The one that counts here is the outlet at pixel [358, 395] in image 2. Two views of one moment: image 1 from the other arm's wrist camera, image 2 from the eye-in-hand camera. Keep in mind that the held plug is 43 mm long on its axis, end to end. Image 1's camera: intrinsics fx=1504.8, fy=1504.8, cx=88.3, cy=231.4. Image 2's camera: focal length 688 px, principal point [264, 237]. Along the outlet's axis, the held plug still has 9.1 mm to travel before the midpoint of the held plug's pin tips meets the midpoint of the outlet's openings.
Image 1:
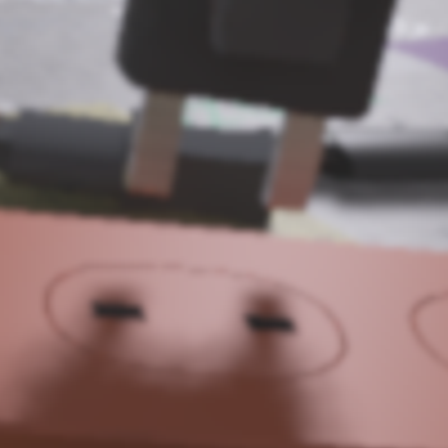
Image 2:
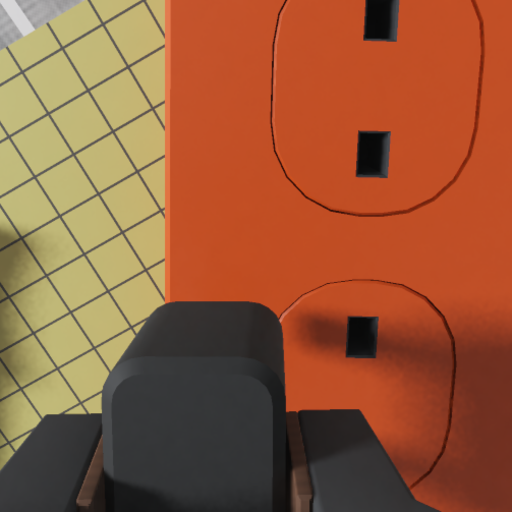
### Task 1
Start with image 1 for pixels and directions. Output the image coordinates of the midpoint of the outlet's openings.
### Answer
[194, 317]
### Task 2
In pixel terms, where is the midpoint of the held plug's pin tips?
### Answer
[215, 199]
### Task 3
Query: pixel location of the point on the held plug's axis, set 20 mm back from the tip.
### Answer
[242, 74]
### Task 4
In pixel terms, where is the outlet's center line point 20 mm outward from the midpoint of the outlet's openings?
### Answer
[216, 186]
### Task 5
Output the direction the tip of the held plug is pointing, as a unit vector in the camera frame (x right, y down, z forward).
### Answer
[-0.18, 0.93, 0.32]
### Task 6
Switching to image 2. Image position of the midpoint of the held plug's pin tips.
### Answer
[224, 389]
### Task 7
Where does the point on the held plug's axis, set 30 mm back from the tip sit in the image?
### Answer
[206, 481]
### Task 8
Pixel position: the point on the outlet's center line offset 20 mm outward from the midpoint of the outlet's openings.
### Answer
[381, 453]
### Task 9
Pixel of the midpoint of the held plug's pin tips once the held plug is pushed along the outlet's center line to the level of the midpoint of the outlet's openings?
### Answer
[225, 367]
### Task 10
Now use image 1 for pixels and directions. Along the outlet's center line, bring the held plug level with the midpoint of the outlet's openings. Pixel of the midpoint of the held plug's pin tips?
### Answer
[206, 252]
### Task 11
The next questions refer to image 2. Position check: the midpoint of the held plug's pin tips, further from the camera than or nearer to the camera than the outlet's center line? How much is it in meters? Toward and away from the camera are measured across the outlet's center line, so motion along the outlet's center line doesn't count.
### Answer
Nearer, 0.0101 m
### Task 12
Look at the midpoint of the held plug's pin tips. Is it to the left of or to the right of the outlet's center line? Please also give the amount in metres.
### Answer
Left, 0.0223 m
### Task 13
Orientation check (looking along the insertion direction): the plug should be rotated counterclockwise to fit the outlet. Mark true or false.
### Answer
False
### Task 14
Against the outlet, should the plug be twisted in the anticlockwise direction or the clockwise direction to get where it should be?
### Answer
clockwise
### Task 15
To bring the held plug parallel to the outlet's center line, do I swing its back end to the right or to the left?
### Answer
Right
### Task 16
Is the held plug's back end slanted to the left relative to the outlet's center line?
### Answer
Yes
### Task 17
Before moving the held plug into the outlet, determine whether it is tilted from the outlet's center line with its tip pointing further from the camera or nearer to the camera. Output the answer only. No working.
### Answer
Further
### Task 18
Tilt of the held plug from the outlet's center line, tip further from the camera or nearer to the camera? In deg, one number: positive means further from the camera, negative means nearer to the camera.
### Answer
4.1
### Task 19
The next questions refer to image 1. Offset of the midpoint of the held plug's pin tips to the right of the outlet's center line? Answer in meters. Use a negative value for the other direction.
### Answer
0.0002
